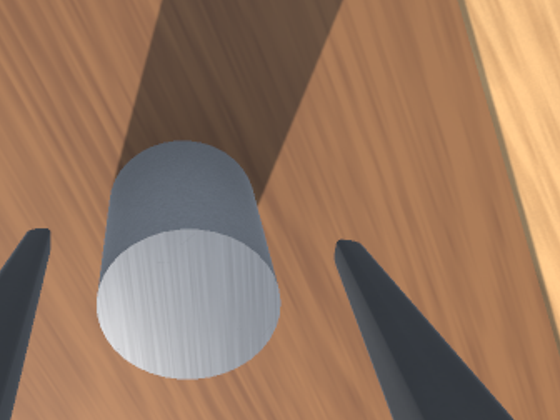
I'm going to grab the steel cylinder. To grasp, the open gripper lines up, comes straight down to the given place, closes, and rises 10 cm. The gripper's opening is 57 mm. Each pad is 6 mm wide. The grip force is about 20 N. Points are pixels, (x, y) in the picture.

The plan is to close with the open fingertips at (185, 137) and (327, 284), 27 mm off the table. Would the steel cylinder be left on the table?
Yes.
